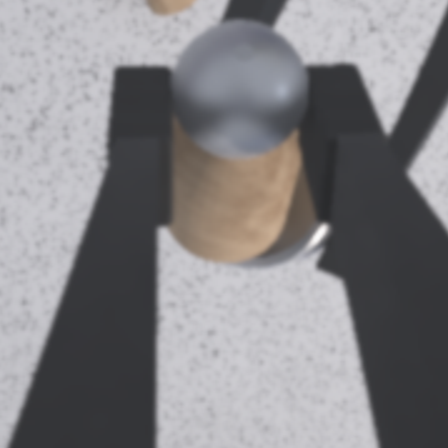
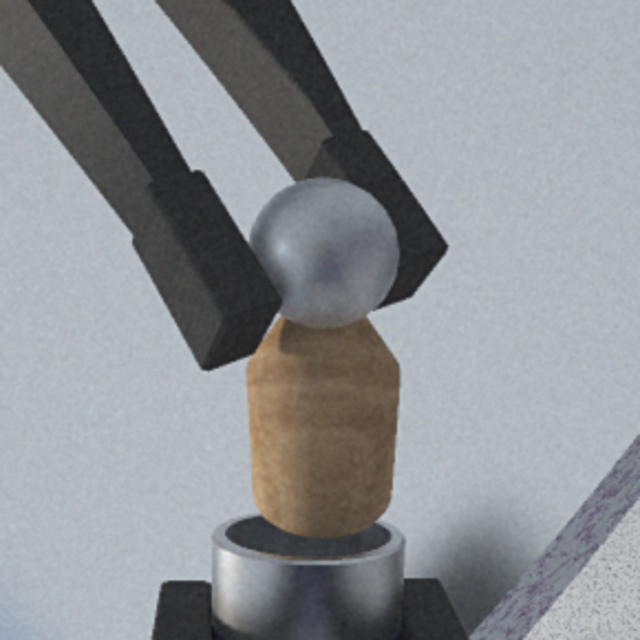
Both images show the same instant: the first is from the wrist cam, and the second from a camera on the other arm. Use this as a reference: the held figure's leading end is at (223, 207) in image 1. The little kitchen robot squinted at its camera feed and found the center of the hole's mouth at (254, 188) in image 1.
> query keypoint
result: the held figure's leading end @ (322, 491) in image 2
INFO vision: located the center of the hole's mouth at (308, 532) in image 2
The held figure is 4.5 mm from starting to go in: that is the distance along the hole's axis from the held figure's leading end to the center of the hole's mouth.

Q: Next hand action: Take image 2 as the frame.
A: Swing the held figure's back end 28.3° farther from the camera, pivoting on its leading end. Shift the held figure 1.7 mm left and 4.6 mm closer to the camera. Then push it straight in.
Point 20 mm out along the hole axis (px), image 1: (226, 184)
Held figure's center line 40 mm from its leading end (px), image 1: (242, 70)
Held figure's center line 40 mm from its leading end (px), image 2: (323, 217)
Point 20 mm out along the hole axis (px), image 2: (311, 381)
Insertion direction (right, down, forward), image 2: [0.00, 0.98, 0.22]
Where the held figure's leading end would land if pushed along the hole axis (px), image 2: (321, 524)
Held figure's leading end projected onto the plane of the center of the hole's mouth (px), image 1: (230, 207)
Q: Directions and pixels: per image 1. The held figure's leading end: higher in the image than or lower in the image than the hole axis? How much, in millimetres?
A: Lower, 2.9 mm
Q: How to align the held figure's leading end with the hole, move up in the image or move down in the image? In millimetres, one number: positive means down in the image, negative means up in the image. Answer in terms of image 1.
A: -2.9
